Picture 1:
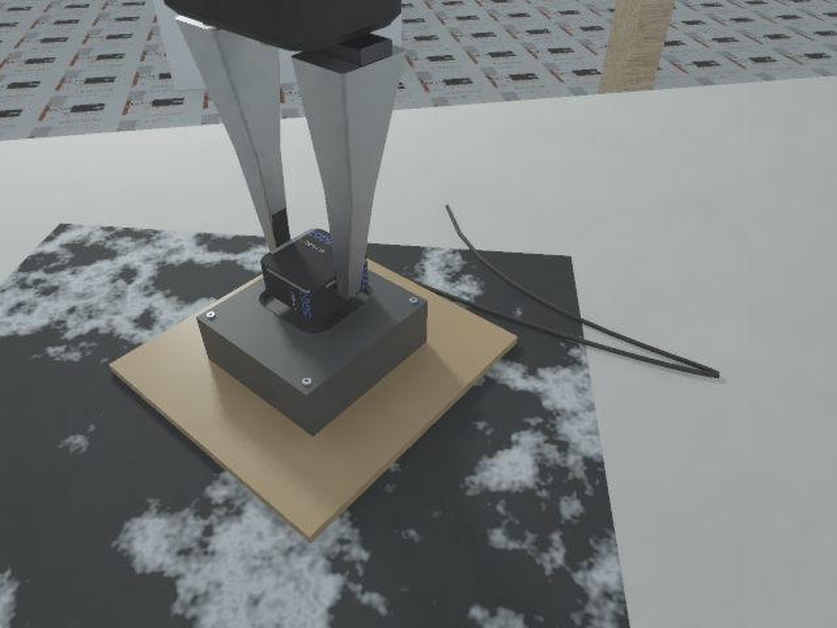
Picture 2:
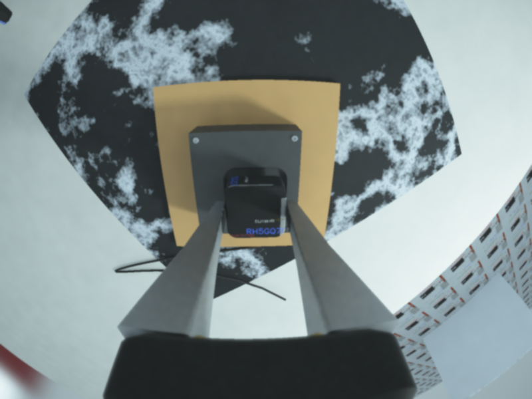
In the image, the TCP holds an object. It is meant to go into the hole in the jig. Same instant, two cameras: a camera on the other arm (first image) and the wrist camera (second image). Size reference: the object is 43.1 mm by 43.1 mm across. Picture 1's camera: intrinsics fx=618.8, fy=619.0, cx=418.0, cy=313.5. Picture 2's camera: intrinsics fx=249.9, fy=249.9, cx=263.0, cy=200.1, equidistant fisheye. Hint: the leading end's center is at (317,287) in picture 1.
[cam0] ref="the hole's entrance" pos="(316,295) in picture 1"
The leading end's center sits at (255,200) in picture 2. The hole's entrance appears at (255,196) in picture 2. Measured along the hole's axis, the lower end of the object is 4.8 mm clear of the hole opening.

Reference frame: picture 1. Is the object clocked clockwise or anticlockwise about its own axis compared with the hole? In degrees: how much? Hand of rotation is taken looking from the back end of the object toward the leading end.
0°

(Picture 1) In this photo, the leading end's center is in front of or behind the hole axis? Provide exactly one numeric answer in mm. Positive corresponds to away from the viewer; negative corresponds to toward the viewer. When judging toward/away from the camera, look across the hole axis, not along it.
0.8

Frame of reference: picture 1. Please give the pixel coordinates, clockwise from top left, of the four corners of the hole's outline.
(256,298), (318,260), (376,292), (314,335)

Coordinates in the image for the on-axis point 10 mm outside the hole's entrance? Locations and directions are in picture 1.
(314,280)

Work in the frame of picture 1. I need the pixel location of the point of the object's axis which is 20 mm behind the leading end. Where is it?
(313,256)

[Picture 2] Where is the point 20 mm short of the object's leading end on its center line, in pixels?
(255,213)

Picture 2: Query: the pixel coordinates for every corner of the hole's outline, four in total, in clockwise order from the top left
(225,170), (285,169), (283,220), (228,221)

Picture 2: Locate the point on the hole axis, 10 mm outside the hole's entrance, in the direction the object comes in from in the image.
(255,202)

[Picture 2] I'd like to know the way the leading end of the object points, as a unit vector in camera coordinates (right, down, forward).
[-0.04, -0.45, 0.89]

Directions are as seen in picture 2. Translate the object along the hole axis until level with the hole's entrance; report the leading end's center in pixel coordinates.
(255,198)

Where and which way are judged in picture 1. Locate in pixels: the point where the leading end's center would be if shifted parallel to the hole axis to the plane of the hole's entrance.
(318,294)
